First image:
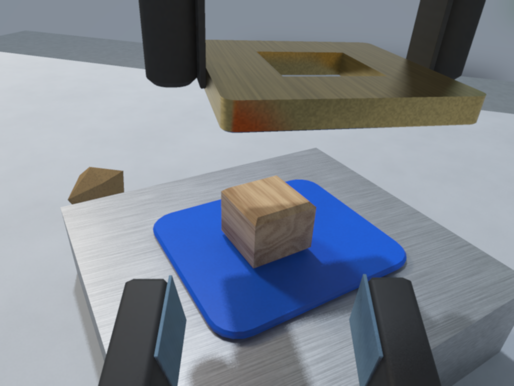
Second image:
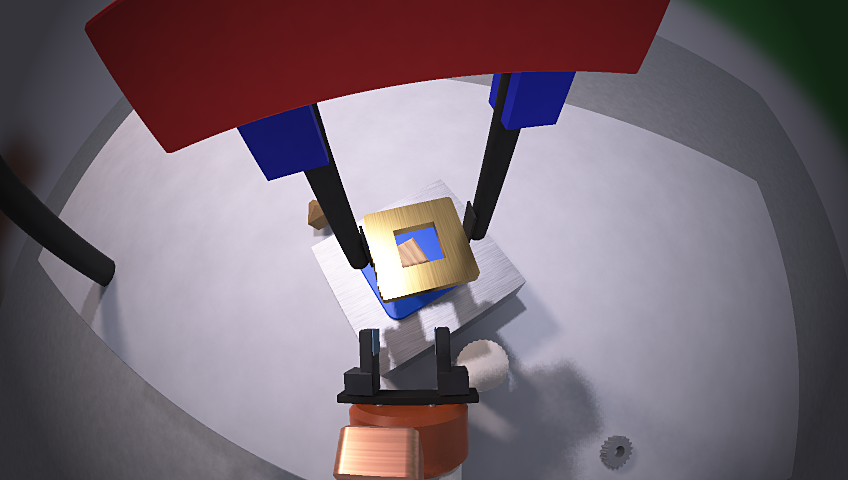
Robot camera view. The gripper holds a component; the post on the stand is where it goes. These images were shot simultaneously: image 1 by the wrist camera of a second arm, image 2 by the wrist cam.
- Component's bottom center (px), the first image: (313, 87)
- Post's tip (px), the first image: (267, 194)
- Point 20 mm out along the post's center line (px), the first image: (270, 144)
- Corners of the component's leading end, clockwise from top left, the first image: (192, 61), (363, 62), (482, 124), (222, 134)
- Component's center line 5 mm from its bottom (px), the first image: (315, 69)
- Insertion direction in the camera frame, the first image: [-0.04, 0.85, 0.52]
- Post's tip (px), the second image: (407, 256)
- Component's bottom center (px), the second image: (418, 248)
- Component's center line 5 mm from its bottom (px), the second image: (418, 245)
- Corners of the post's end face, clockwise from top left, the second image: (388, 252), (412, 239), (426, 259), (402, 274)
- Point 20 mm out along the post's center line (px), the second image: (405, 244)
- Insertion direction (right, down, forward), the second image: [0.01, 0.48, 0.88]
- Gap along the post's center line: 45 mm
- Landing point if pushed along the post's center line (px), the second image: (420, 276)
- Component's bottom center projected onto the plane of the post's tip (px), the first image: (298, 222)
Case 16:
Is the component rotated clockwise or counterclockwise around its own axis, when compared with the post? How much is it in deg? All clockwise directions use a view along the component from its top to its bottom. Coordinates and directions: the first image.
Clockwise, 17.3°
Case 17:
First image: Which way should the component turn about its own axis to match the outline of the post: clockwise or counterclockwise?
Counterclockwise
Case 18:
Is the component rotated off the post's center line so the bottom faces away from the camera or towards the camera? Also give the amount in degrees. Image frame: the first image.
Towards, 0.8°
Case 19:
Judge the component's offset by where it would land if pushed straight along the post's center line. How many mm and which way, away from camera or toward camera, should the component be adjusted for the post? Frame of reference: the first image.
16 mm away from the camera.
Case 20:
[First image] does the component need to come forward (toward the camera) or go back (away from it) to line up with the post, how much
back, 16 mm
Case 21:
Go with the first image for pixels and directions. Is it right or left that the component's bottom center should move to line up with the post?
Left
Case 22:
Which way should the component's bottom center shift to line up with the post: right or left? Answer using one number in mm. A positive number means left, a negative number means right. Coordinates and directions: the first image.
11
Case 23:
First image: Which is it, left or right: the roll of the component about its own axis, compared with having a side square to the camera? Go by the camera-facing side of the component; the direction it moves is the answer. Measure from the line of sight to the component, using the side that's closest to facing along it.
Right
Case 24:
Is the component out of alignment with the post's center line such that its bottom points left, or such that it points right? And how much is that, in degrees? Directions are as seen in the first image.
Left, 1.1°
